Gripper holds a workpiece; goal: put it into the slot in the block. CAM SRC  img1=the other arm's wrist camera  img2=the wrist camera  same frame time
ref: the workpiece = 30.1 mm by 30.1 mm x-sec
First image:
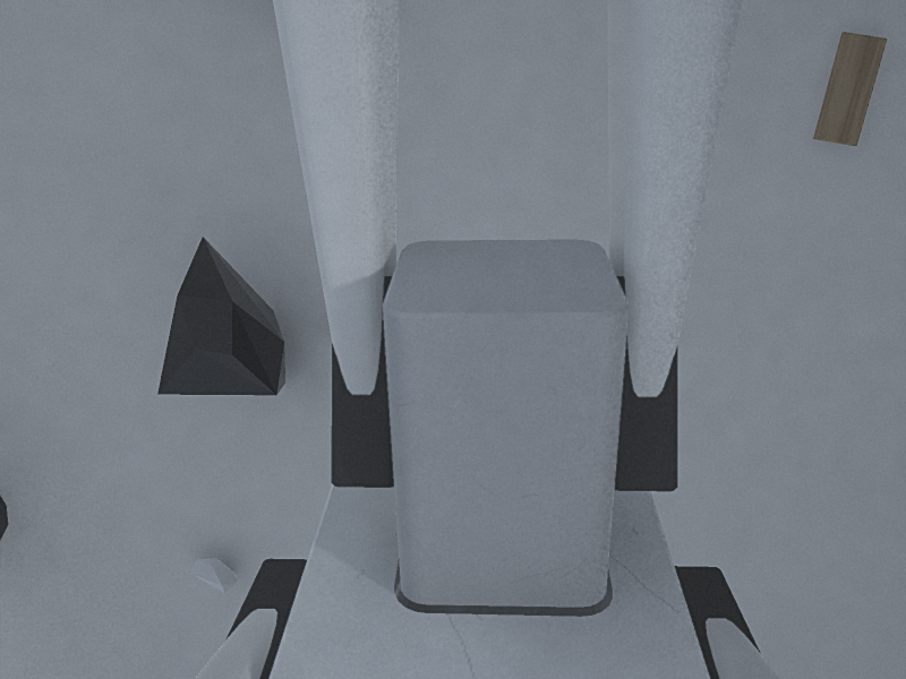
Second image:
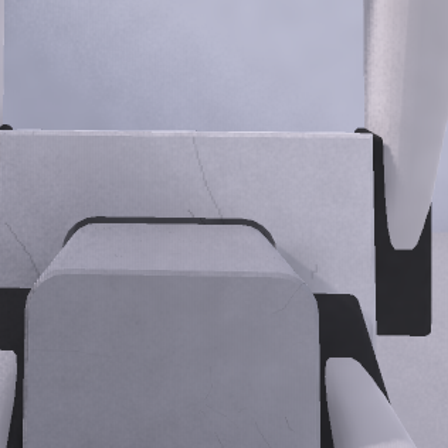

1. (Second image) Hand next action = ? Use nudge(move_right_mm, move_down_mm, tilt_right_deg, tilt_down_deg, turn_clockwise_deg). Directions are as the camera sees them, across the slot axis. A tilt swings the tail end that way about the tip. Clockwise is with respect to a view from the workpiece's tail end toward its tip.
nudge(0.0, 0.1, 0, 0, 0)
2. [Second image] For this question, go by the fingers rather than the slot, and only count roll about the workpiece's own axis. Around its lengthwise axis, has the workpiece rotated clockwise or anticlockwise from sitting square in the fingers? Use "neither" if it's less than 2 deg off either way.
neither
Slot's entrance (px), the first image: (501, 540)
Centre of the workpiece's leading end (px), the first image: (501, 539)
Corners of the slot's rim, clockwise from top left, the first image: (411, 480), (590, 482), (618, 617), (389, 612)
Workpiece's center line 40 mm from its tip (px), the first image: (503, 307)
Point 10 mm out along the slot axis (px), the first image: (502, 488)
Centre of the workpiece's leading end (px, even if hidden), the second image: (168, 326)
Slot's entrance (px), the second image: (168, 327)
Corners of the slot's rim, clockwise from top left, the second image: (62, 215), (277, 219), (279, 442), (59, 436)
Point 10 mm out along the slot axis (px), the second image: (168, 342)
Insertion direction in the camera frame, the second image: [0.05, 0.10, 0.99]
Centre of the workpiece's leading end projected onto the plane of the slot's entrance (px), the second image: (168, 326)
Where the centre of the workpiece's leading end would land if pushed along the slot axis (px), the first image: (501, 540)
